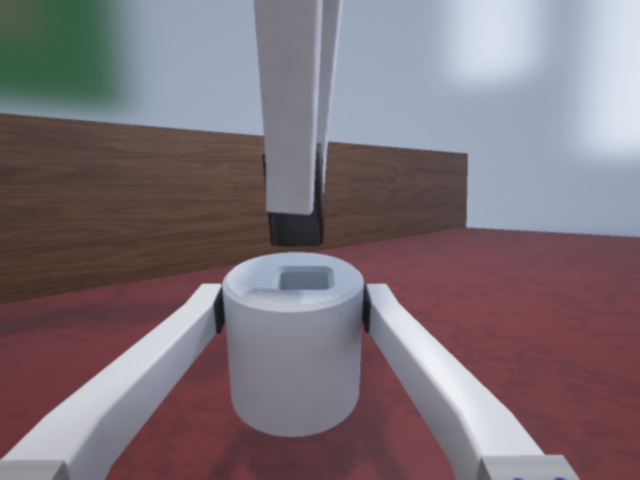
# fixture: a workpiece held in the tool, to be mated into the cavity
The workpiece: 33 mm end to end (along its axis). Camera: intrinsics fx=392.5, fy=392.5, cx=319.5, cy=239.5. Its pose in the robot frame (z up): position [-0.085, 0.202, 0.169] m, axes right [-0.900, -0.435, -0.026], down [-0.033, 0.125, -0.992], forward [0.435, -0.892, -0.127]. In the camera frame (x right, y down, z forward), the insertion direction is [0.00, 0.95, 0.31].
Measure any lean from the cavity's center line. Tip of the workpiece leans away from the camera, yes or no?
Yes
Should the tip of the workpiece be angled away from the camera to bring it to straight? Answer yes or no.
no
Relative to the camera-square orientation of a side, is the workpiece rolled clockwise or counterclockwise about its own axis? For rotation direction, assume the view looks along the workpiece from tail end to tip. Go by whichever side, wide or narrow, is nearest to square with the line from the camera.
clockwise
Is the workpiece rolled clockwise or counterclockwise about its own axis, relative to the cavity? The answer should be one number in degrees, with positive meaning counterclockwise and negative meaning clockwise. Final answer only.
-4
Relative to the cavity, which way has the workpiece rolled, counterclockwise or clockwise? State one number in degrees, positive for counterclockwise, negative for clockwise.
-4
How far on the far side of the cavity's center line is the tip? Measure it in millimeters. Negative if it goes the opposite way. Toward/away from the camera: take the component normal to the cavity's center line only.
-1.6
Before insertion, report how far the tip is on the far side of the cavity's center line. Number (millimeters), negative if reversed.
-1.6
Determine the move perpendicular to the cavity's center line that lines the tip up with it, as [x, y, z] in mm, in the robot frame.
[-0.7, -2.2, 0.3]
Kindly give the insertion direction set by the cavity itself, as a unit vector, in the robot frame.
[0.11, -0.15, -0.98]
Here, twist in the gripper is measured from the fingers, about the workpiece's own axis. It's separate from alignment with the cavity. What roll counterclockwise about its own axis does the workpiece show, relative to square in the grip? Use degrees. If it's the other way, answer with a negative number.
4
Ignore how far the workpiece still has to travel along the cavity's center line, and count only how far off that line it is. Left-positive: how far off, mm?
1.7 mm
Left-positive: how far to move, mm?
-1.7 mm
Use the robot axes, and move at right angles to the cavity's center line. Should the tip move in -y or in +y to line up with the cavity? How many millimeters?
2.2 mm -y
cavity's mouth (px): [303, 277]
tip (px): [298, 236]
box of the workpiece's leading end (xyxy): [269, 226, 325, 247]
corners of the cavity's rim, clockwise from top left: [280, 267], [328, 267], [329, 287], [276, 287]
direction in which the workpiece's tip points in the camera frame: [0.04, 0.92, 0.40]
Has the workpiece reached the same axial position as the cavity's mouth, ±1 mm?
no
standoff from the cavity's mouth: 17.4 mm
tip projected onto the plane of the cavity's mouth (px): [299, 278]
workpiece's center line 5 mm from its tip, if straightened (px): [298, 223]
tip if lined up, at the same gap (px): [303, 235]
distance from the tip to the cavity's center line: 2.3 mm
